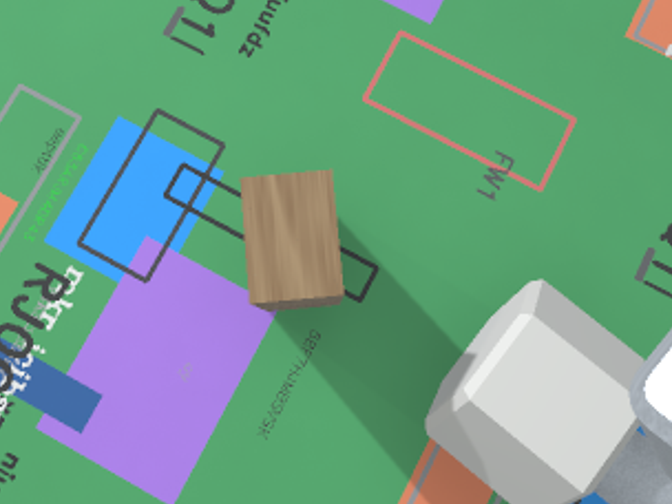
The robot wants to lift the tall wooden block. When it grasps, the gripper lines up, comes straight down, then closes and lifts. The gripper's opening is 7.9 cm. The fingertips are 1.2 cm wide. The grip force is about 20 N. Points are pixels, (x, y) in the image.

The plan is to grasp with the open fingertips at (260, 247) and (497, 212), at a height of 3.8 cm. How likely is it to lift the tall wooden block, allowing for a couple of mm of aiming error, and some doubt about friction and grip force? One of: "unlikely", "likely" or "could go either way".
could go either way
